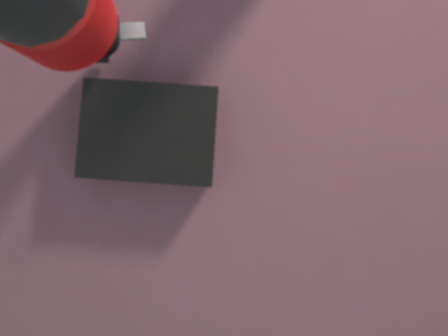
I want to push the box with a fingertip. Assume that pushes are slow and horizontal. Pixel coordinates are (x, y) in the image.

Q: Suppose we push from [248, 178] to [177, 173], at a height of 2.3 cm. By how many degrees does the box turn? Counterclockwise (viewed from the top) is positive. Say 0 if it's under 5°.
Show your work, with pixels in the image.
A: In the image, it goes mostly left.
The center of mass is at [148, 132].
The push's line passes below the center of mass.
Pushing left, below the center of mass, turns it clockwise.
Answer: -15
